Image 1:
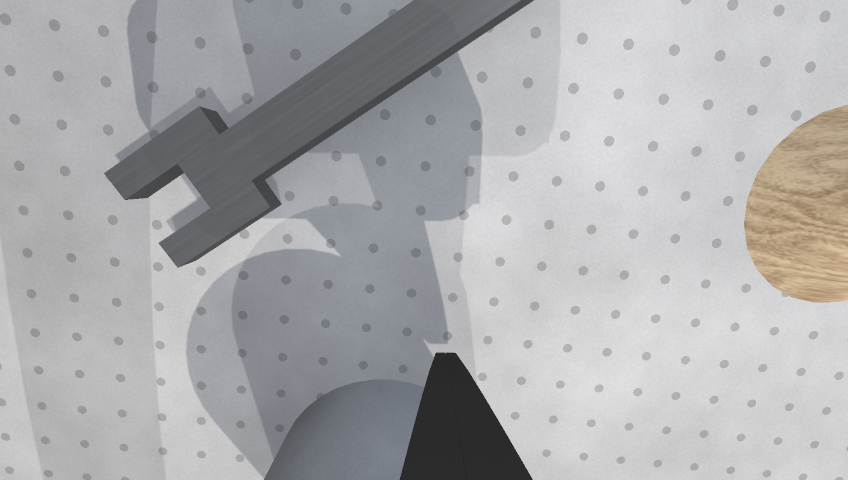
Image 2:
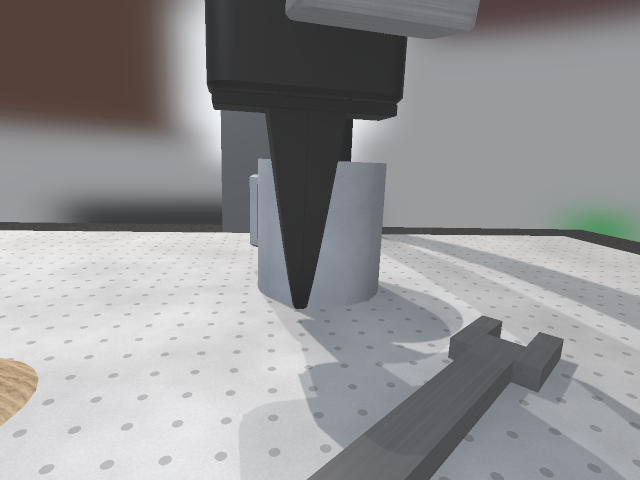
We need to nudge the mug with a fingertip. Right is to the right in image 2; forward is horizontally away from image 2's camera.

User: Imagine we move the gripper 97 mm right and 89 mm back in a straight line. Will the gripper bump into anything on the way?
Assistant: Yes
